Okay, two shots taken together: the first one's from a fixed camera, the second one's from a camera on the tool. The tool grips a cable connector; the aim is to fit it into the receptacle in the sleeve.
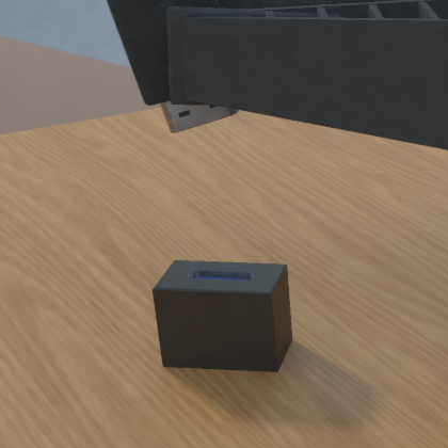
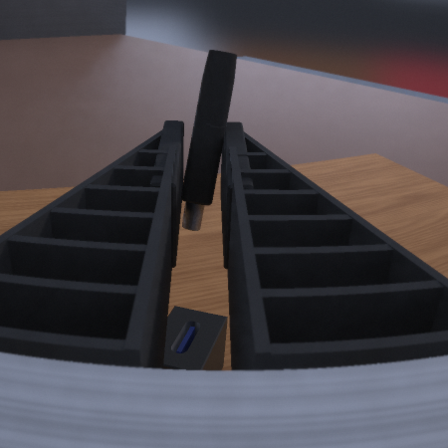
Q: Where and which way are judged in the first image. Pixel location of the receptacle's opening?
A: (221, 275)
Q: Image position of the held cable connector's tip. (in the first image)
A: (205, 122)
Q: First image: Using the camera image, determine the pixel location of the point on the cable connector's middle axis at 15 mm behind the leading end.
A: (181, 56)
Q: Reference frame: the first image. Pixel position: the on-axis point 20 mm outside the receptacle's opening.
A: (212, 196)
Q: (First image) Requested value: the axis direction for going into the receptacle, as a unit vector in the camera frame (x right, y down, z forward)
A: [0.01, 0.87, 0.49]
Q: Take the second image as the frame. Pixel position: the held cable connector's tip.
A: (191, 223)
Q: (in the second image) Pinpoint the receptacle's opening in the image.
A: (186, 336)
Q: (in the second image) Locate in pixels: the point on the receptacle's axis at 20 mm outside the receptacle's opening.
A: (188, 279)
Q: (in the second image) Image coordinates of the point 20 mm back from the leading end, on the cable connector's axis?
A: (204, 148)
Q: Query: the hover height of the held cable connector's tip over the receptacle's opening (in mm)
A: 37.3 mm
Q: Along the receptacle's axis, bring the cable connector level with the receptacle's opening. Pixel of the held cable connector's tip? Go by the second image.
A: (186, 336)
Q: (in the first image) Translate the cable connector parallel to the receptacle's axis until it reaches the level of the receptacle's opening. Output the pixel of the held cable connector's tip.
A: (221, 275)
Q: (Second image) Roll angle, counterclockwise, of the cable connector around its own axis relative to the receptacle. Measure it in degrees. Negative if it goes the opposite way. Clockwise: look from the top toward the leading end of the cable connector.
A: 17
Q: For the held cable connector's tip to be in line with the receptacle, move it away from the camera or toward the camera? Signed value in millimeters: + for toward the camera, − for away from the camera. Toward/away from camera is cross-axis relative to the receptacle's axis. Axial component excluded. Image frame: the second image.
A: 0.0
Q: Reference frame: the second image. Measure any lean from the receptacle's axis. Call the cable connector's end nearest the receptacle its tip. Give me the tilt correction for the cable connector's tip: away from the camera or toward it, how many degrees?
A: Away from the camera, 14°
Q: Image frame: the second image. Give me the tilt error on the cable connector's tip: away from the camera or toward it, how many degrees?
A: Toward the camera, 14°
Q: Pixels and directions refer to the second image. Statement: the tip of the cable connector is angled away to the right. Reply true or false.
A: false
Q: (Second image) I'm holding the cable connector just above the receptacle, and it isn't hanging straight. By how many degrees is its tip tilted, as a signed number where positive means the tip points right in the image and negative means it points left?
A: -8°
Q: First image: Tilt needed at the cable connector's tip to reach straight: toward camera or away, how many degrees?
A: Away, 8°
